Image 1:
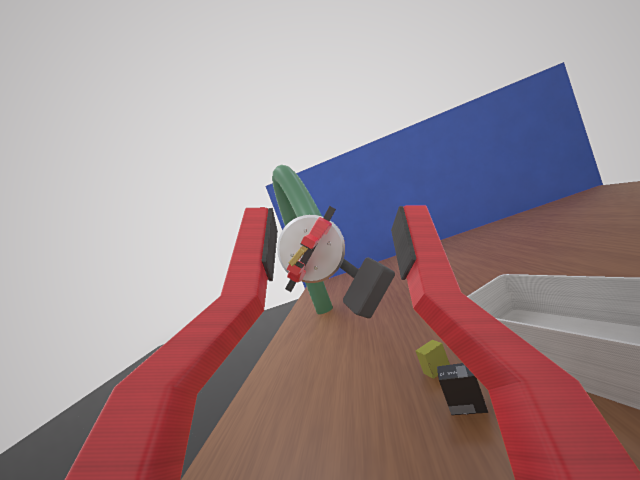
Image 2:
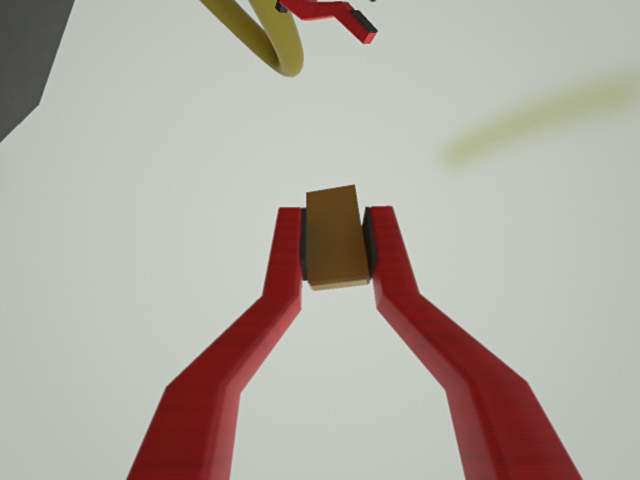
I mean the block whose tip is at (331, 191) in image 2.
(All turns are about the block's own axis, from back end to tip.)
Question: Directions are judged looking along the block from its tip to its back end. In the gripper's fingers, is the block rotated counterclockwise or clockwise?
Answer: clockwise

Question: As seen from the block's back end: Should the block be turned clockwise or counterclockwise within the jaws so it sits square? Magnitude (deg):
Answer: clockwise, 11°

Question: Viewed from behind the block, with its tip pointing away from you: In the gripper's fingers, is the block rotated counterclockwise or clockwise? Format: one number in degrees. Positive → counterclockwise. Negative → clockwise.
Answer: 11

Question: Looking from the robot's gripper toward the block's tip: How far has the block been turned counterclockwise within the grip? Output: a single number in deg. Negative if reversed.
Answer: 11
